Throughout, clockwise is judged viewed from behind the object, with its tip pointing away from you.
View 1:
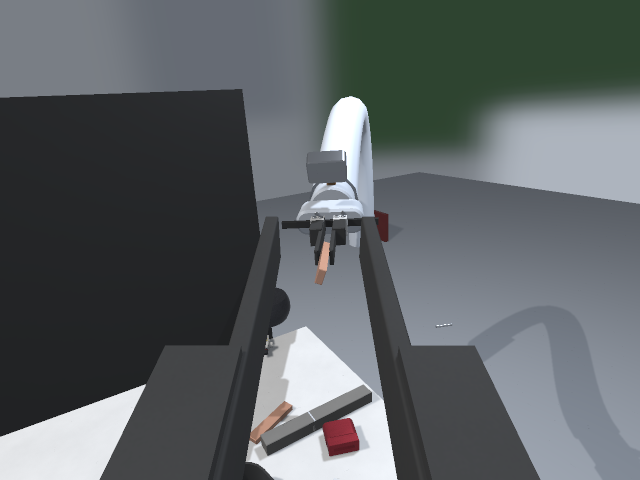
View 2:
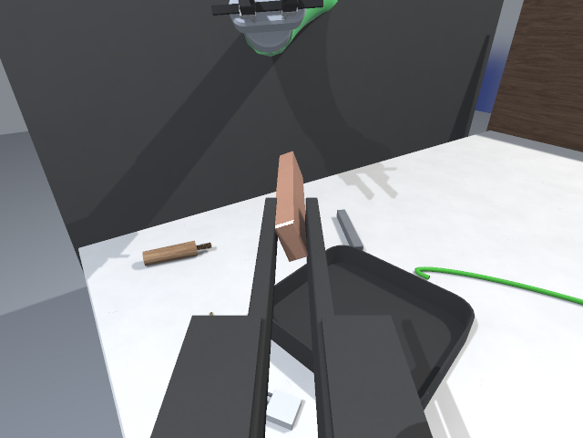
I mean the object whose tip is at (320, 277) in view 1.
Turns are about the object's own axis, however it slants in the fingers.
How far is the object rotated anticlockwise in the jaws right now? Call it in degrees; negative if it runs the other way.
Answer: 20

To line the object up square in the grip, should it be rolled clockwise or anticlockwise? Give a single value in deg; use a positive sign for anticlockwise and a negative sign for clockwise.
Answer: -20
